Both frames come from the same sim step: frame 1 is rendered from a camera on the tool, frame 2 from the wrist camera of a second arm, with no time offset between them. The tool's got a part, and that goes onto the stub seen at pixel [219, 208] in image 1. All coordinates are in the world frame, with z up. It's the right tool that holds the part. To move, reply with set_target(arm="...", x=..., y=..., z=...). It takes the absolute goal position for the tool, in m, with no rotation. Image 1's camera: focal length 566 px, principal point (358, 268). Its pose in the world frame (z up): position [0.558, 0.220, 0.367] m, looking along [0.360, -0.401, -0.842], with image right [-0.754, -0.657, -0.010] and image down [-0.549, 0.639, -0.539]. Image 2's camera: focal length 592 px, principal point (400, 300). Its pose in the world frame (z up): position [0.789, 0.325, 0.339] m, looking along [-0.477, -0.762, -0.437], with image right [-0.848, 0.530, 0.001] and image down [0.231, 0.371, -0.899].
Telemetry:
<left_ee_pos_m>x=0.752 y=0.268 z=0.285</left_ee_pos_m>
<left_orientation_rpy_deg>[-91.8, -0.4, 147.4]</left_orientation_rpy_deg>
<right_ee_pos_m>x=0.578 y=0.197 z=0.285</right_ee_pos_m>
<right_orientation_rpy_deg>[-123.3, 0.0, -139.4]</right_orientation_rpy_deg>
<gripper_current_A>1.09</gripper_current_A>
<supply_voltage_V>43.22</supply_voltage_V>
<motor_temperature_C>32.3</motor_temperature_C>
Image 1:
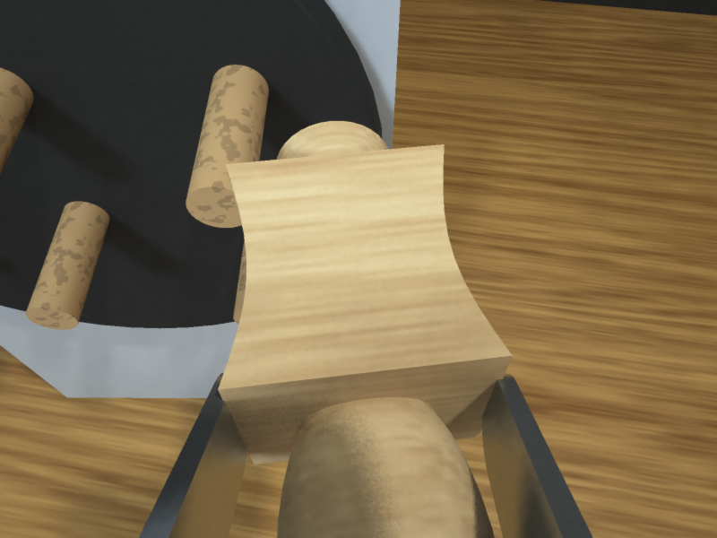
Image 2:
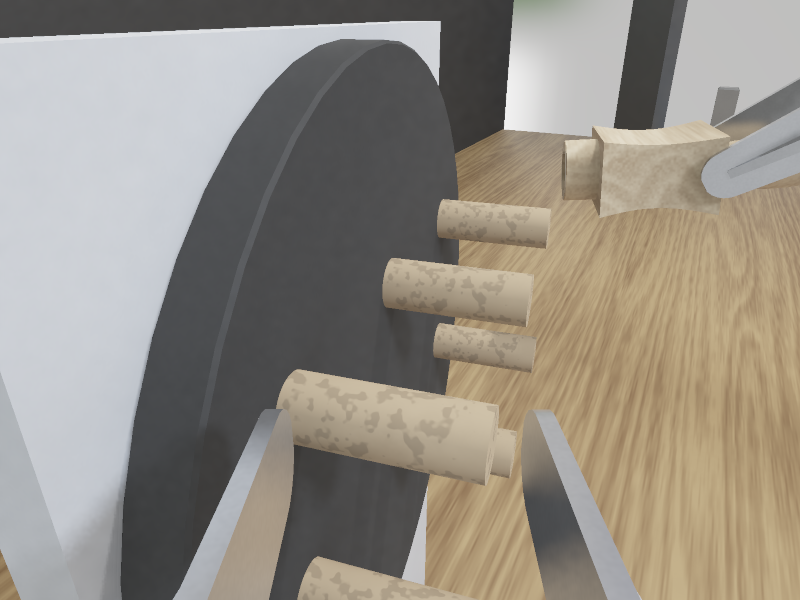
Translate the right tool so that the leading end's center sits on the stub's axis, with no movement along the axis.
set_target(arm="right", x=0.598, y=0.214, z=0.270)
